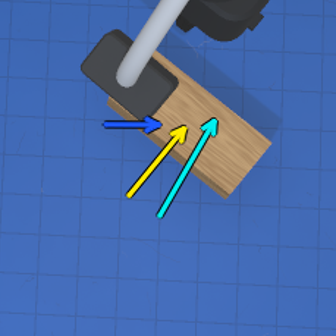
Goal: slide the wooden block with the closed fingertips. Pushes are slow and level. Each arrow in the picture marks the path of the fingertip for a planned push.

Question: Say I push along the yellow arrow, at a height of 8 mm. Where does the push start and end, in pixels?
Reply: From (129, 195) to (184, 128)

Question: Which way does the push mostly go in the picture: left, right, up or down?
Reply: up

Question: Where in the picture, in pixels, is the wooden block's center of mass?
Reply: (188, 123)

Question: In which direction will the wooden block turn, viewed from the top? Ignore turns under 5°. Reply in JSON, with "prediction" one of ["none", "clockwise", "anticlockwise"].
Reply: {"prediction": "none"}
